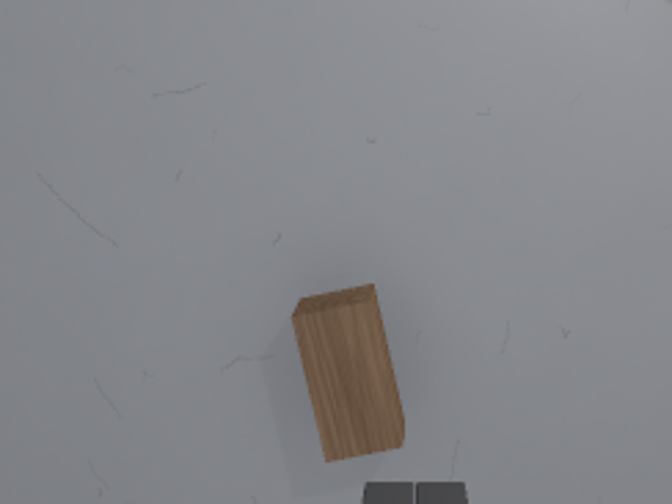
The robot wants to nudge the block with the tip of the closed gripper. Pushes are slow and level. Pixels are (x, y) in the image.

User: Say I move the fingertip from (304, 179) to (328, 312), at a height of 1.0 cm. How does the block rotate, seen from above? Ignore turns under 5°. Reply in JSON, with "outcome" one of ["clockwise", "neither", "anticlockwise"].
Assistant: {"outcome": "neither"}
